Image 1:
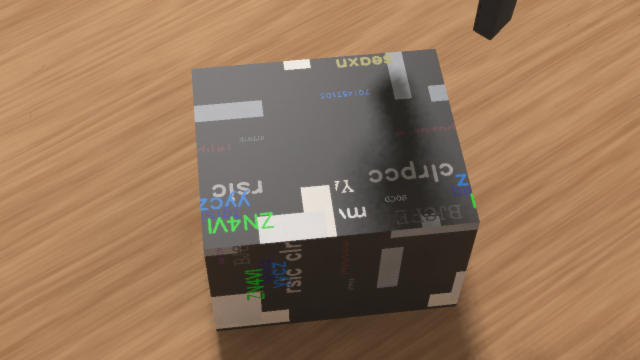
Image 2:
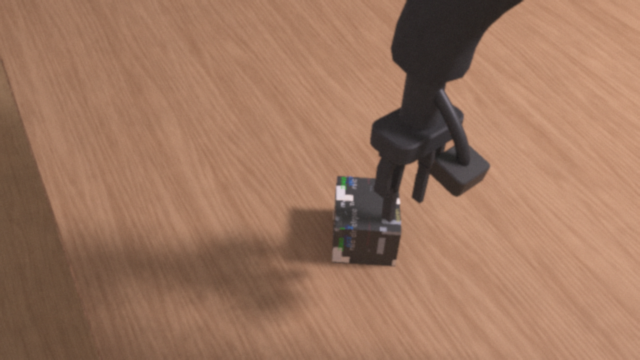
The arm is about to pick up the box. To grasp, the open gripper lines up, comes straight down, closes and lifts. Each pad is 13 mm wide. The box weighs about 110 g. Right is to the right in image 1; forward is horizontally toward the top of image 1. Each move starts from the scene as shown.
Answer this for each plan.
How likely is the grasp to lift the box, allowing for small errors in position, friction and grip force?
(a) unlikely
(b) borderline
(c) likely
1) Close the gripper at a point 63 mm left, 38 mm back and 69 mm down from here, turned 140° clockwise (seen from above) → a
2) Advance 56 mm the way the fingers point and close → a
